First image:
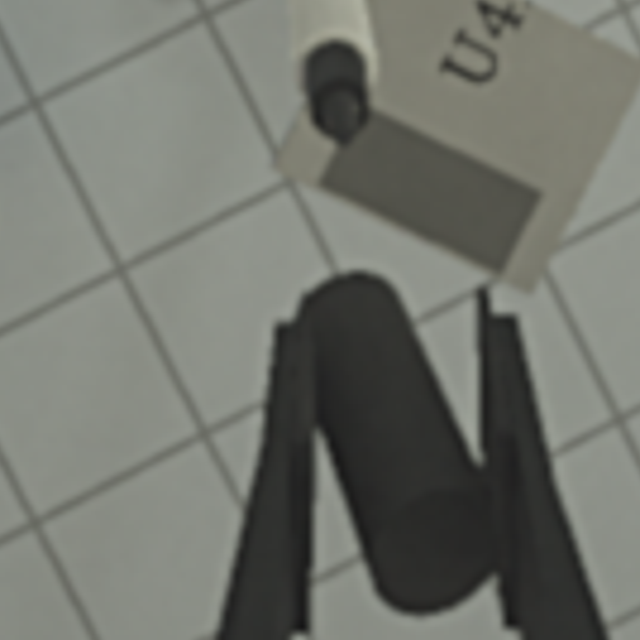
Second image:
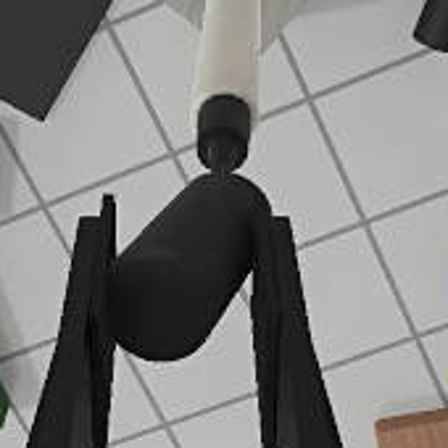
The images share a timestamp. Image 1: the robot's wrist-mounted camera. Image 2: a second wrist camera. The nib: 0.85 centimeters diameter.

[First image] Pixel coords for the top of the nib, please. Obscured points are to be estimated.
(343, 136)

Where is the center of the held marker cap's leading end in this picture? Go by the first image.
(346, 323)

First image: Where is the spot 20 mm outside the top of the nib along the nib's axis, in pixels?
(352, 217)

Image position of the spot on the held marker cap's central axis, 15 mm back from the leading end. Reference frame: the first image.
(389, 431)

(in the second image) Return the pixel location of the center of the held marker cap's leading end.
(224, 219)

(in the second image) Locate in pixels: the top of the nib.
(220, 171)

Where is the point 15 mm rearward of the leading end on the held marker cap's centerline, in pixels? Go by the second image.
(191, 259)

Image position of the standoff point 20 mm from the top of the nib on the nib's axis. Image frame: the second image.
(215, 236)

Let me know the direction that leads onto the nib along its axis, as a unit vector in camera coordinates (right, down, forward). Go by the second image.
[0.06, -0.42, 0.91]

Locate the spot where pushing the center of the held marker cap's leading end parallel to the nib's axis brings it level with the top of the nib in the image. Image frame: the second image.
(230, 128)

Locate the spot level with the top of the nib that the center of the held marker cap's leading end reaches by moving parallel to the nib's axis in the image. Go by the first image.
(333, 192)

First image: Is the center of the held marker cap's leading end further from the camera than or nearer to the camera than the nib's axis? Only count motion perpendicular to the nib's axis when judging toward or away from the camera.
further

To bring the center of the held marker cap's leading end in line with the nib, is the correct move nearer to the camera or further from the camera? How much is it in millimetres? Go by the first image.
nearer, 6.5 mm

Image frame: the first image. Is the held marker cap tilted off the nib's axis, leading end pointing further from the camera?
no

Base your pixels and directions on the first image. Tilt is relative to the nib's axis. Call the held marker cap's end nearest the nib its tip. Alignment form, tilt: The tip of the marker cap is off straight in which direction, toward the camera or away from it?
The tip is off straight by 10° toward the camera.

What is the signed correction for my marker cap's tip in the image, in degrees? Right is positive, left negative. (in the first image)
11°

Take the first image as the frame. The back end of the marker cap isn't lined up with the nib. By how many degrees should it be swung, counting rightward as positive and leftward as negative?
-11°
